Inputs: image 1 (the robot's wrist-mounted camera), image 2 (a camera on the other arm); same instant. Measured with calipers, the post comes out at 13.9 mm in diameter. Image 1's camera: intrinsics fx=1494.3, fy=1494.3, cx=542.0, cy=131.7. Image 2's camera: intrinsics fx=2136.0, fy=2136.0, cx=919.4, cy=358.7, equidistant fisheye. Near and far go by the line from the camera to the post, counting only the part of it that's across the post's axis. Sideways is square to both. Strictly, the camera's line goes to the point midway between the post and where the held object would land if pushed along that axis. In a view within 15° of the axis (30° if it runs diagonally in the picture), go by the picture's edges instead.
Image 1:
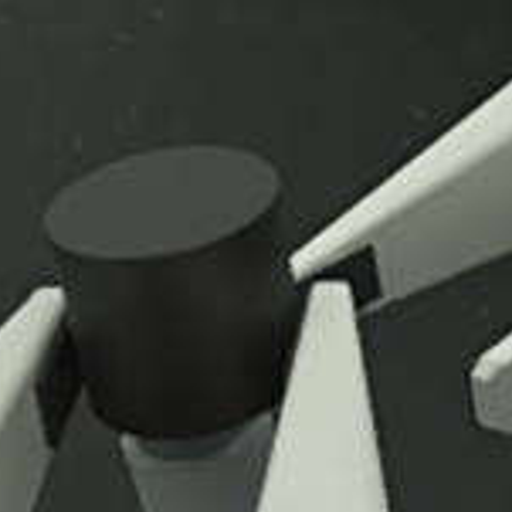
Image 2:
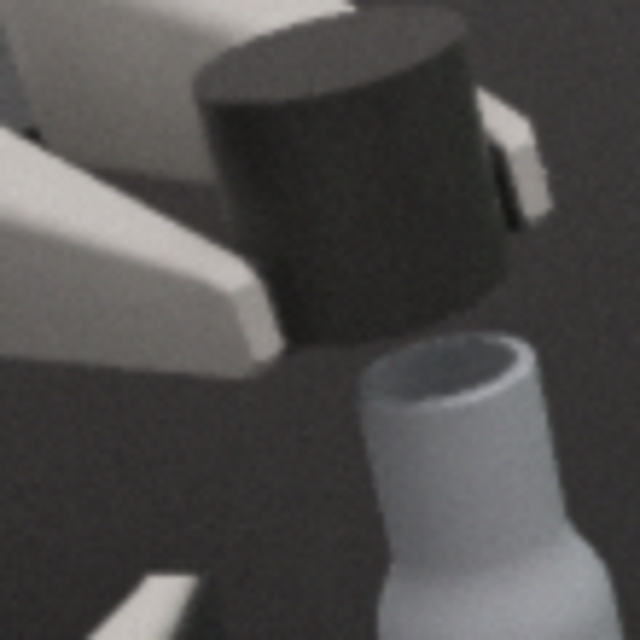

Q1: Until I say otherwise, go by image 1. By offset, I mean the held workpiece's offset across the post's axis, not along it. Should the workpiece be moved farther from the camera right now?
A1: Yes

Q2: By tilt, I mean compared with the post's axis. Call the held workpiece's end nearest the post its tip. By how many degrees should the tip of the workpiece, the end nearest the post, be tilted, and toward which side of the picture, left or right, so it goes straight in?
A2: 3° to the right

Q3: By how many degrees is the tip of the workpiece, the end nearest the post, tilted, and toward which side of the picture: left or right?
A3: 3° to the left

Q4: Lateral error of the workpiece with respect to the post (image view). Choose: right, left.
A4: Right

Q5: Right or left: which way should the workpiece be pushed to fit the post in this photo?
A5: It should be pushed to the left.

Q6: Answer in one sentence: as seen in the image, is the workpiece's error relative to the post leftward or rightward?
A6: Its error is rightward.
